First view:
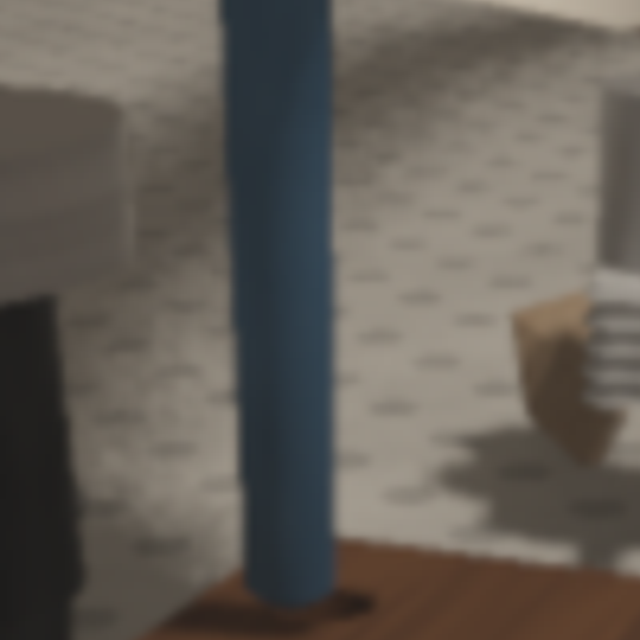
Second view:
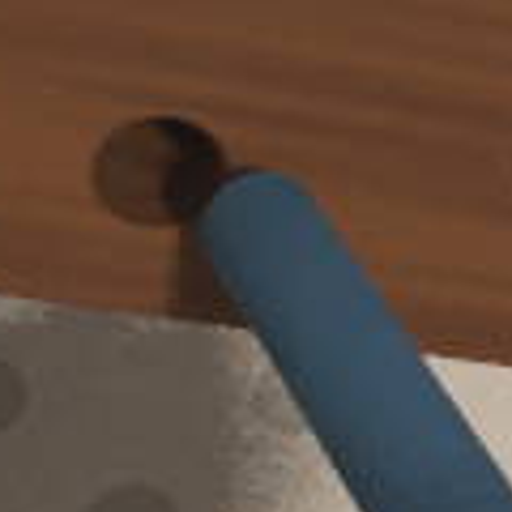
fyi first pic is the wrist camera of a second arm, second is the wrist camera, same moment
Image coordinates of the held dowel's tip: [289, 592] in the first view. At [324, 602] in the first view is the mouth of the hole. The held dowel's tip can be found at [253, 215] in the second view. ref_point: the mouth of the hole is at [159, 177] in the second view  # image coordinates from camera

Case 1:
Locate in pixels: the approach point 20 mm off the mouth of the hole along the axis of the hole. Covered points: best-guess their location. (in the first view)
[312, 355]
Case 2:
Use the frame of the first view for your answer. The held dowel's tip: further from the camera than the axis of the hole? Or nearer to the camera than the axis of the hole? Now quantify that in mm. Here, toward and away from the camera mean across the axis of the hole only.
nearer, 5.3 mm
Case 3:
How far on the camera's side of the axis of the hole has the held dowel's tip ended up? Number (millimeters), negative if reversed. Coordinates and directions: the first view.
+5.3
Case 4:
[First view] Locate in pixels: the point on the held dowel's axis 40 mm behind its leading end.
[277, 79]
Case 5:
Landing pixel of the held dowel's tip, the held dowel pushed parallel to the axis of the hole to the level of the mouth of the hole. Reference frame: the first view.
[291, 627]
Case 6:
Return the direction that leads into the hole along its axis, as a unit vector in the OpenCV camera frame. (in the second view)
[-0.21, -0.49, 0.85]
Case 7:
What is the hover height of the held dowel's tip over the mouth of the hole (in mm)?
2.9 mm
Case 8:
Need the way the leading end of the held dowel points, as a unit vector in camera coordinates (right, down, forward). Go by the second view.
[-0.41, -0.40, 0.82]
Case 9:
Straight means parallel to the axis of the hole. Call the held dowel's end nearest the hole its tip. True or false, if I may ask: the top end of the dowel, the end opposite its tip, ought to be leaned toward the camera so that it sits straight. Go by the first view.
False
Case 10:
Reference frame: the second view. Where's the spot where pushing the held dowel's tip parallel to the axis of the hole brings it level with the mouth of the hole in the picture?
[250, 192]
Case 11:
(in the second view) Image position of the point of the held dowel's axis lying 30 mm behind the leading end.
[408, 457]
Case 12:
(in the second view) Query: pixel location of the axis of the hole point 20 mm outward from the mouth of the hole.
[175, 355]
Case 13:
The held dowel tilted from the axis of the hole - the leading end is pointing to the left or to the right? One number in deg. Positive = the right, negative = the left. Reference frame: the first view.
-2
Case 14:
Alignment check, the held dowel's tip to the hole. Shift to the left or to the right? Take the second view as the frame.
left
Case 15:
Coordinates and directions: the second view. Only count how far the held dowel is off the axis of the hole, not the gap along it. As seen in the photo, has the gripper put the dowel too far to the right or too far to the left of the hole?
It has put it too far to the right.
